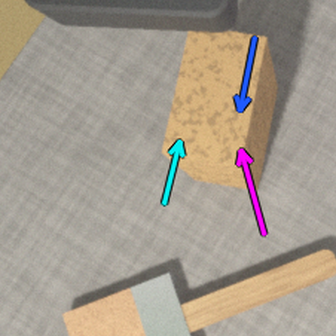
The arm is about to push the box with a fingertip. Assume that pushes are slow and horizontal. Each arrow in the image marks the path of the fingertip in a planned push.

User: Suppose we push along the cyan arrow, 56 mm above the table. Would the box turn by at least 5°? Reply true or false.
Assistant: true
